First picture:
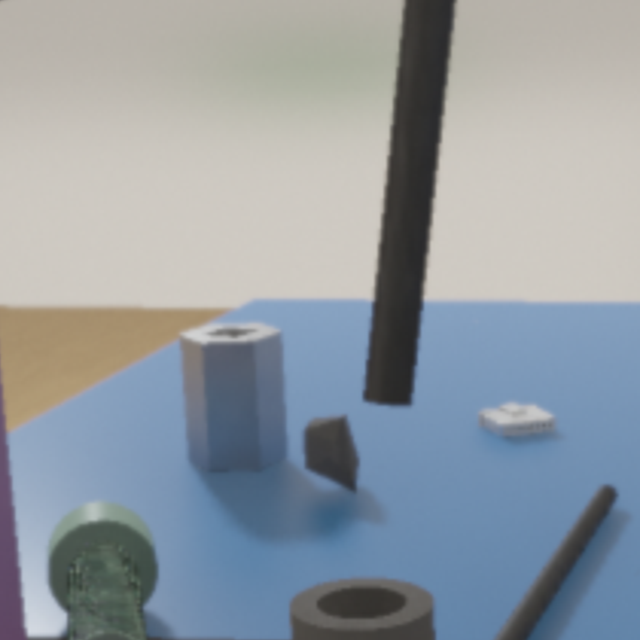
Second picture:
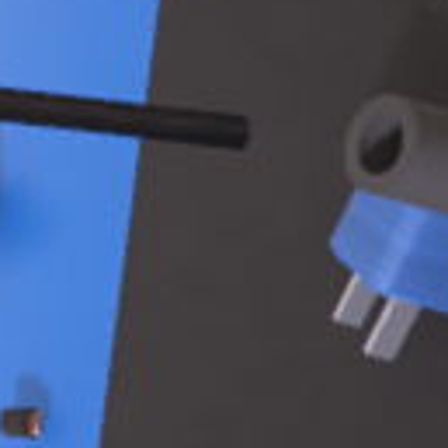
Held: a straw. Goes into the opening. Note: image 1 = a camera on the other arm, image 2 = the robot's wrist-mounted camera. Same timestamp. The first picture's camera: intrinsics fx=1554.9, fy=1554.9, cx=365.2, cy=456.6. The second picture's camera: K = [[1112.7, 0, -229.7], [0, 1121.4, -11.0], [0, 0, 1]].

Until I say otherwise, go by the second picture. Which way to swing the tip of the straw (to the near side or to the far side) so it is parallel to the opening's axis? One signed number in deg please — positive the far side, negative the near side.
+5
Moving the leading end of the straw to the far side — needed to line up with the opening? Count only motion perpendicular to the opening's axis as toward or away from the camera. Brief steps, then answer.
The second picture: tip at (241, 132), opening at (379, 143)
The first picture: tip at (387, 402), opening at (361, 602)
Let g be the gap along the axis, d the offset away from the second picture's camera, and s the offset downward in the second picture
s ≈ 4.5 mm
In the second picture it looks 20.3 mm out along the axis: 0.8 g + 0.6 d - 0.01 s = 20.3
In the first picture it looks 3.9 mm across the axis (right is positive): 0.91 d + 0.42 s = 3.9
Solving: g = 23.8 mm, d = 2.2 mm
Final answer: No
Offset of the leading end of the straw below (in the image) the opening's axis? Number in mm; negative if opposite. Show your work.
Tip at (241, 132), opening at (379, 143)
Gap along the axis ≈ 23.8 mm
Pushed straight in, it lands at (364, 166)
Its miss has a component of 26.2 px toward the bottom of the picture
Scale that way ≈ 5.82 px/mm
Offset = 26.2 / 5.82 = 4.5 mm
Final answer: +4.5
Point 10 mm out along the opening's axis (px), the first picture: (358, 523)
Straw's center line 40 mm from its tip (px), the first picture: (424, 55)
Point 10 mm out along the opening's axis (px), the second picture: (328, 129)
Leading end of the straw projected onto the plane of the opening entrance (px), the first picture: (393, 591)
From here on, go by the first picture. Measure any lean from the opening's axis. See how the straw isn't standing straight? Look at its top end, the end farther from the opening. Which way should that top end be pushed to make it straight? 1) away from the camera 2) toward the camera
2
